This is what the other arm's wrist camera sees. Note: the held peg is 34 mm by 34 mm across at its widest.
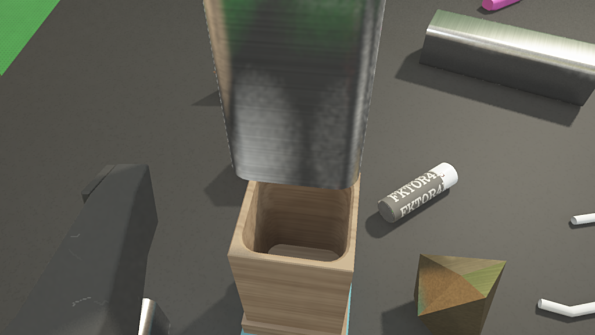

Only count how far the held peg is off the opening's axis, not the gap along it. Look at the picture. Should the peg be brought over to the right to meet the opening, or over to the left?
left
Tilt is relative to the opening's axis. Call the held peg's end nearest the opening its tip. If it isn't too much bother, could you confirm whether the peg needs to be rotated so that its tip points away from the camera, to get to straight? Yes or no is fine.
Yes
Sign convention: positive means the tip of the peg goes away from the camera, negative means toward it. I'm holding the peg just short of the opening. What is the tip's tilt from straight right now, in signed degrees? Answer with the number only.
-3
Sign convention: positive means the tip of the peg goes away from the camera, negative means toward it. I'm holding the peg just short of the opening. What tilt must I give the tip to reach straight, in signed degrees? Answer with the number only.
3
